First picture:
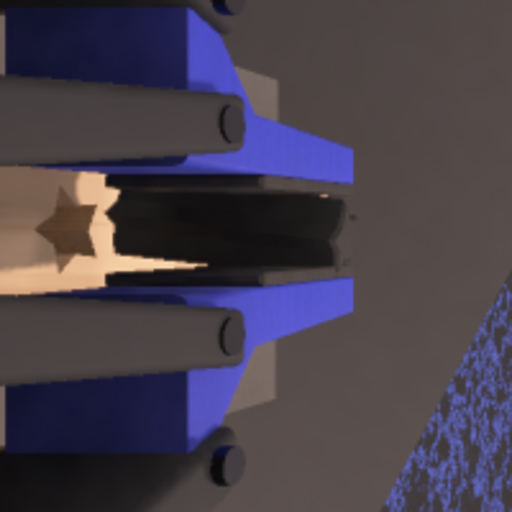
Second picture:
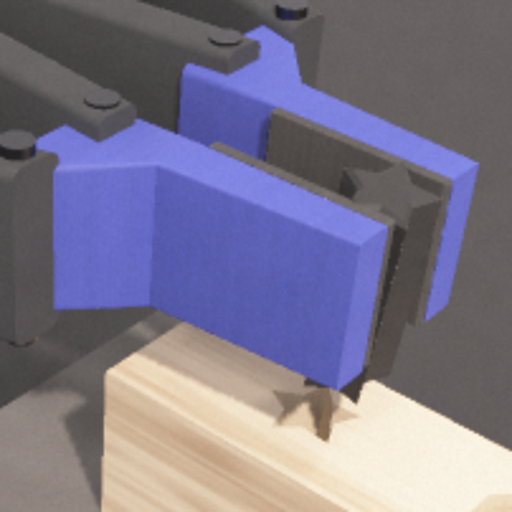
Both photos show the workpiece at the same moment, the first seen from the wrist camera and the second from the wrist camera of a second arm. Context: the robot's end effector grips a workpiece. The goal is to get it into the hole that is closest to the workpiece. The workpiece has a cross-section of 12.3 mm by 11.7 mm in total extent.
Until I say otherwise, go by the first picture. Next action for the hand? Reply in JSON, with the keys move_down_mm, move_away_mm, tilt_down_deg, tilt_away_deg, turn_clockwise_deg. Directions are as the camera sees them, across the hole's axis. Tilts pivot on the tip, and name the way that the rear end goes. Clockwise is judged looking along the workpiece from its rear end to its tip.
{"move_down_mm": 2.6, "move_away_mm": -2.2, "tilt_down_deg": -8, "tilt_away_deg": -8, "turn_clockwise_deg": 1}
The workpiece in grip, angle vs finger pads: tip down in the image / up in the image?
Up
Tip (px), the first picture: [123, 212]
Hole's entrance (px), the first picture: [70, 230]
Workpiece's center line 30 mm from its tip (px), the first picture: [334, 238]
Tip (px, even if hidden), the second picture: [341, 372]
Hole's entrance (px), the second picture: [311, 411]
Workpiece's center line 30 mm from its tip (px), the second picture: [386, 200]
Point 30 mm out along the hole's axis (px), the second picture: [342, 220]
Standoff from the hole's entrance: 6 mm
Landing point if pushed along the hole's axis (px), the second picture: [335, 409]
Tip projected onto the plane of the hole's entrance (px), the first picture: [80, 212]
